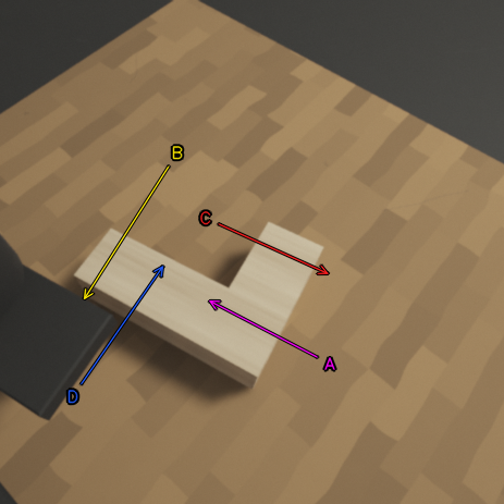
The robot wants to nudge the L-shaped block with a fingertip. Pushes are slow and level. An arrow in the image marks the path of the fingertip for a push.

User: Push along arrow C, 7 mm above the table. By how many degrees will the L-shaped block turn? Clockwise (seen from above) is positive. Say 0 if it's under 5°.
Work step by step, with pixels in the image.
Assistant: The push goes from (218, 224) to (327, 273).
In the image, it goes mostly right.
The center of mass is at (209, 298).
The push's line passes above the center of mass.
Pushing right, above the center of mass, turns it clockwise.
Answer: 40
